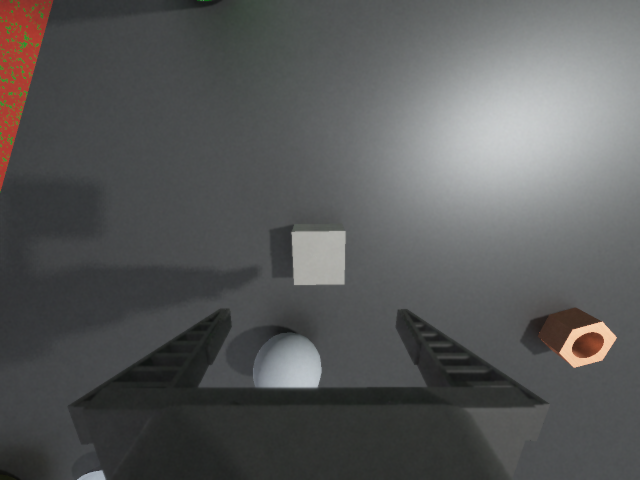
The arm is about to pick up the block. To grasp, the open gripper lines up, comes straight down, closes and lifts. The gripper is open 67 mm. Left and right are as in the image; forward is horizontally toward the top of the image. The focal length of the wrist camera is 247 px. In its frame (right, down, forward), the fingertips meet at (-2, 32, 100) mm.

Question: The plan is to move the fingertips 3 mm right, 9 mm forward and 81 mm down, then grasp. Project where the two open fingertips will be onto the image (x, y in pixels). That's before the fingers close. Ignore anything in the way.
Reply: (271, 238) and (365, 239)

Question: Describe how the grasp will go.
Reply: It's held firmly, and lifts cleanly.

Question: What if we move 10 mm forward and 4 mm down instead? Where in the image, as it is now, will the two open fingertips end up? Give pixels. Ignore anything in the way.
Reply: (232, 289) and (395, 290)

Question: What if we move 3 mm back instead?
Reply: (232, 324) and (395, 325)

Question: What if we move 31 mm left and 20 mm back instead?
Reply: (163, 358) and (321, 358)
